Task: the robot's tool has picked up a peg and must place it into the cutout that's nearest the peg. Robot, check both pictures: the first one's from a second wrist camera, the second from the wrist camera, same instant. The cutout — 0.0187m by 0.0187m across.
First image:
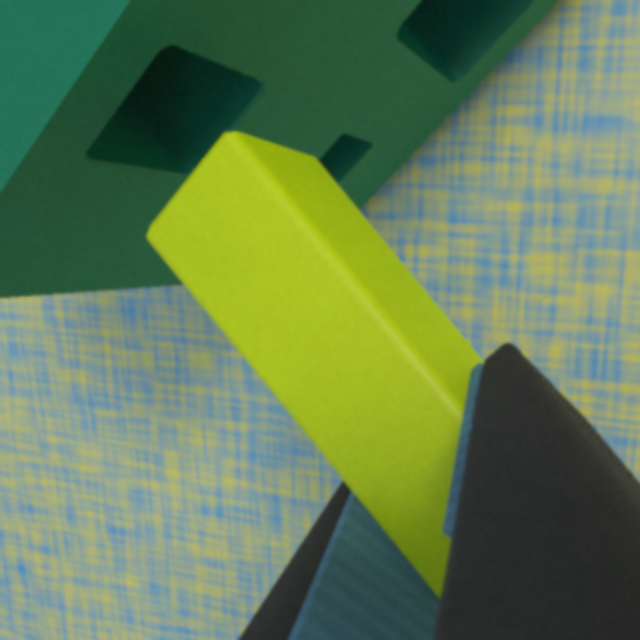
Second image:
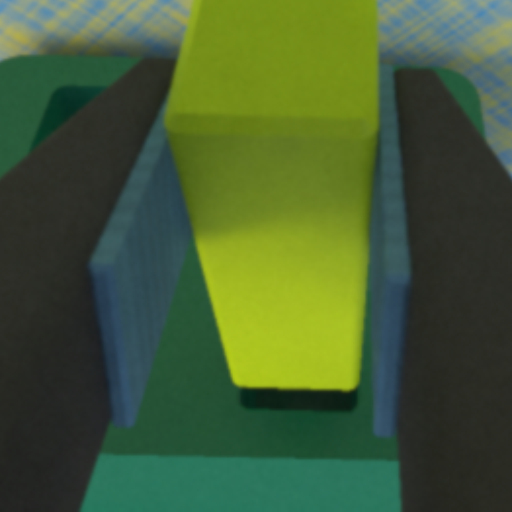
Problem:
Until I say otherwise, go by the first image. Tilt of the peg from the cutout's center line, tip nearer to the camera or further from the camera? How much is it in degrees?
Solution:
2 degrees further
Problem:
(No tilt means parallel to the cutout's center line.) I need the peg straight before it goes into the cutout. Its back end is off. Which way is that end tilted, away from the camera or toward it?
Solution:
Toward the camera.
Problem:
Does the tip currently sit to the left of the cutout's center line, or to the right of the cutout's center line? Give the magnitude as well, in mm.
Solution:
1 mm left
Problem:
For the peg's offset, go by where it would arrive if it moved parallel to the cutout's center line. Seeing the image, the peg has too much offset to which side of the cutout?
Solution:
The left
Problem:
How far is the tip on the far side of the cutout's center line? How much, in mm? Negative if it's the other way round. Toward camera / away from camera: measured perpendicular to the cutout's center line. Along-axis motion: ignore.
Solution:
-2
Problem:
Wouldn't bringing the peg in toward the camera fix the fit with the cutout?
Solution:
No
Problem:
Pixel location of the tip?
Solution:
(231, 189)
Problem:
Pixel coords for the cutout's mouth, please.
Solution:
(182, 120)
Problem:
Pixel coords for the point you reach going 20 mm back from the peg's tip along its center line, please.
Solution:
(327, 306)
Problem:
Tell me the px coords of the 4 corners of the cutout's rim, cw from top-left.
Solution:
(167, 44), (267, 85), (193, 177), (83, 160)
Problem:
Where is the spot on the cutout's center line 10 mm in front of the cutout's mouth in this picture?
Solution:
(229, 178)
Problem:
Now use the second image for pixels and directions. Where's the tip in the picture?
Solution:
(299, 327)
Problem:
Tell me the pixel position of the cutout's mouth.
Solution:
(301, 350)
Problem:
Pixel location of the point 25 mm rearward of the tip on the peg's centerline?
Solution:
(293, 247)
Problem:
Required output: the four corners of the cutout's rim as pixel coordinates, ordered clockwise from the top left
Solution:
(251, 295), (358, 298), (357, 410), (238, 408)
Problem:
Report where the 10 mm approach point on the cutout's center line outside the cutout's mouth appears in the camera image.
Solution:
(300, 322)
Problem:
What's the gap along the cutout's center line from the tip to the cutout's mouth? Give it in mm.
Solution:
12 mm
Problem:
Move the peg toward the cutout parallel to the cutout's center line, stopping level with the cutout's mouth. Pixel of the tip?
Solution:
(300, 361)
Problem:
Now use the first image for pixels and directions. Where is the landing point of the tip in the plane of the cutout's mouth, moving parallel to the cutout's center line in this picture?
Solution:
(171, 117)
